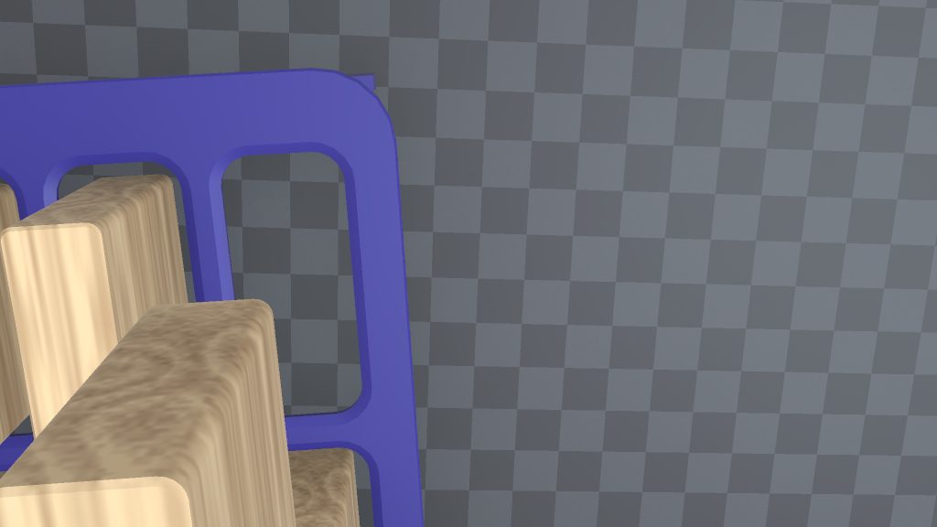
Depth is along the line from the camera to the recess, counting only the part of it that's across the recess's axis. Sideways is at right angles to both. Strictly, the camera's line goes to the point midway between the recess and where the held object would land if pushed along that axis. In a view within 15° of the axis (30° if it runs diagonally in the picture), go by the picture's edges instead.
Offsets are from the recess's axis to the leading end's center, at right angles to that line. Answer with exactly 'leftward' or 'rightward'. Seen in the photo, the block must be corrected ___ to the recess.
leftward
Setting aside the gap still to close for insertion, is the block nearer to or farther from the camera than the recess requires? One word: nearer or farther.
farther
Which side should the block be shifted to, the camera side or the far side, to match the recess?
The camera side, 3.1 mm.
